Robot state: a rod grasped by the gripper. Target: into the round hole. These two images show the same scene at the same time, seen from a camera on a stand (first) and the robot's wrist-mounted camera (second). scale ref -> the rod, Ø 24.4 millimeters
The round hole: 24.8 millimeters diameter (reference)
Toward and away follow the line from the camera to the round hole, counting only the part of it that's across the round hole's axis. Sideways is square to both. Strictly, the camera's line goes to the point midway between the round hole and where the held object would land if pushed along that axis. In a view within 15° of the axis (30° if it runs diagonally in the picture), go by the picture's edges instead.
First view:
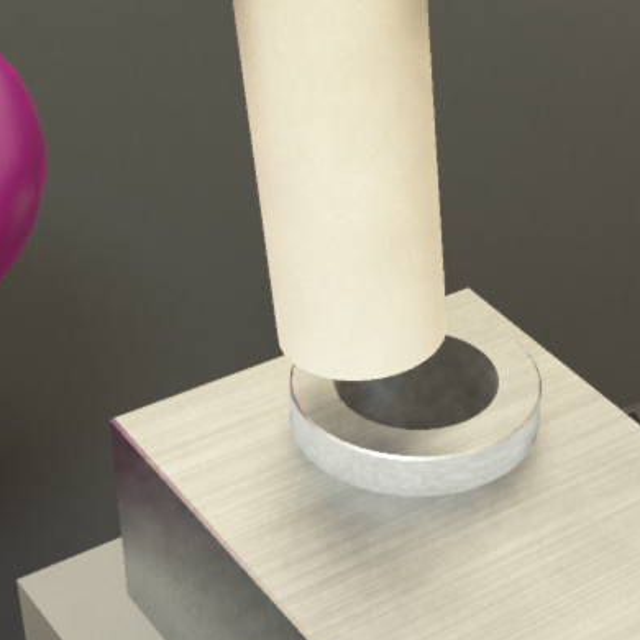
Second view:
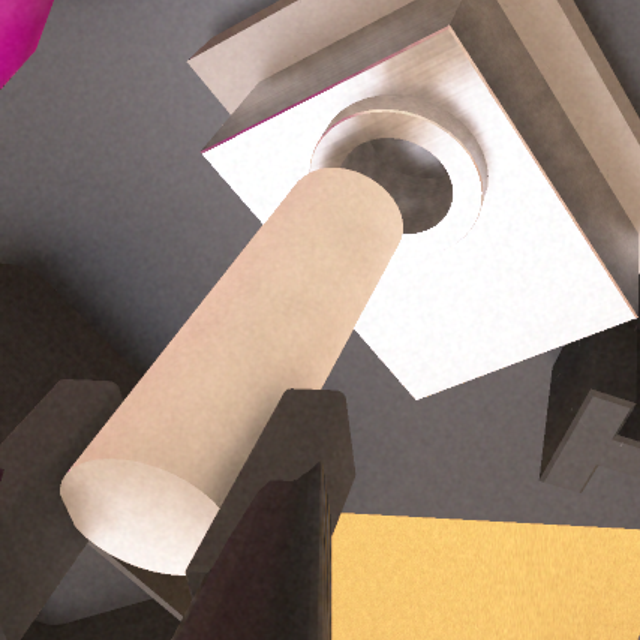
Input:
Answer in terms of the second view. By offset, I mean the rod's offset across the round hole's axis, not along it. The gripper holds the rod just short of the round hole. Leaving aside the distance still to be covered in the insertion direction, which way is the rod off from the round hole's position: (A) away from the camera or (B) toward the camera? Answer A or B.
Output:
A
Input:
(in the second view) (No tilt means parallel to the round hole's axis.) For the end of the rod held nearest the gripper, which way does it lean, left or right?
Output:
left
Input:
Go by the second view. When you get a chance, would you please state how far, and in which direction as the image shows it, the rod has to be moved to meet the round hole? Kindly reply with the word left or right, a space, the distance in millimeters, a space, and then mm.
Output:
right 6.8 mm
